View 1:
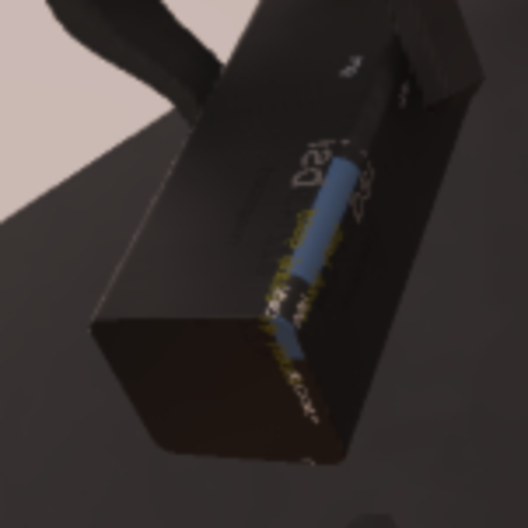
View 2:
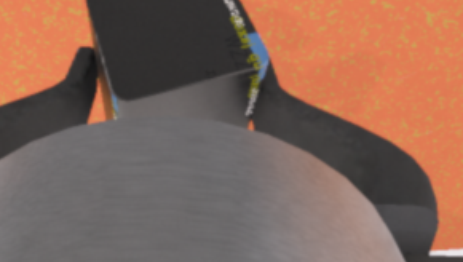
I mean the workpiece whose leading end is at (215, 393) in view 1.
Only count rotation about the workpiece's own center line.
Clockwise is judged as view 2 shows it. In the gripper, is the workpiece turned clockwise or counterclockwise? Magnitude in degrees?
19.1° counterclockwise
